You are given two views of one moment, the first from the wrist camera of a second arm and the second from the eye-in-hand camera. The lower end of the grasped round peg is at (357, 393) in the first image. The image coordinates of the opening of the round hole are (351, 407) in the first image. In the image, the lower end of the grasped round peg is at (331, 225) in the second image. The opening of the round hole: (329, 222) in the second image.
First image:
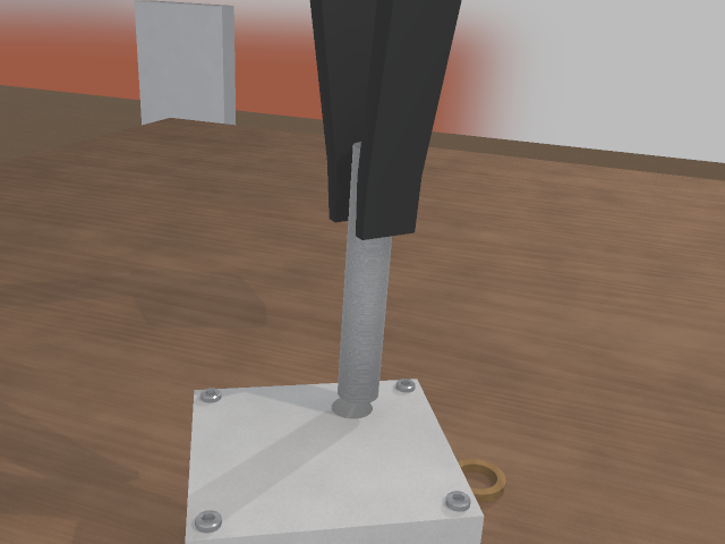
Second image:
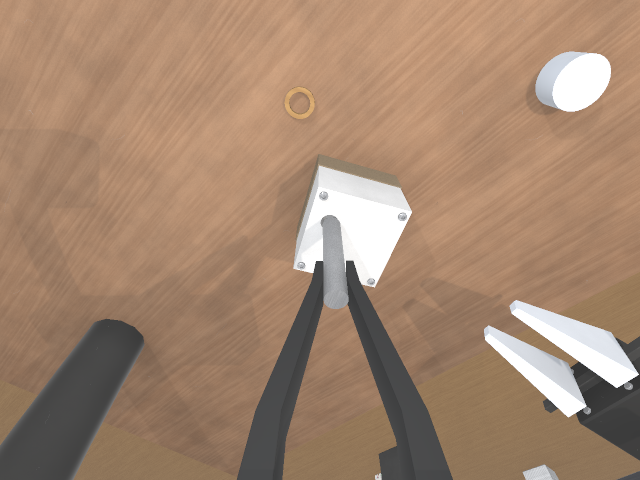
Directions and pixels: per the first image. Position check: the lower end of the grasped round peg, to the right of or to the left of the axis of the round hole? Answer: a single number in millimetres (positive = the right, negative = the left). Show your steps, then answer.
Tip at (357, 393), round hole at (351, 407)
Gap along the axis ≈ 5.8 mm
Pushed straight in, it lands at (357, 408)
Its miss has a component of 5.3 px to the right
Scale that way ≈ 3.09 px/mm
Offset = 5.3 / 3.09 = 1.7 mm
=> 1.7
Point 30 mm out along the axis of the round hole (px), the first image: (355, 323)
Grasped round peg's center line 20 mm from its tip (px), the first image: (362, 337)
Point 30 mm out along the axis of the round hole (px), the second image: (330, 244)
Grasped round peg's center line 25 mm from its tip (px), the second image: (332, 243)
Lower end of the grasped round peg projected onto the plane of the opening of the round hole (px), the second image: (331, 221)
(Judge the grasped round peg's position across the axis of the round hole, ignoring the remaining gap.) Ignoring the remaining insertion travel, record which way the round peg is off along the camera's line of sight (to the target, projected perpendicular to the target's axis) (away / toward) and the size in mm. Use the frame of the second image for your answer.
Toward, 1.2 mm
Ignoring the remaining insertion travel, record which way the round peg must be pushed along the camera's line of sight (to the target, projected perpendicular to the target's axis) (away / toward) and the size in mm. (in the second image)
Away, 1.2 mm
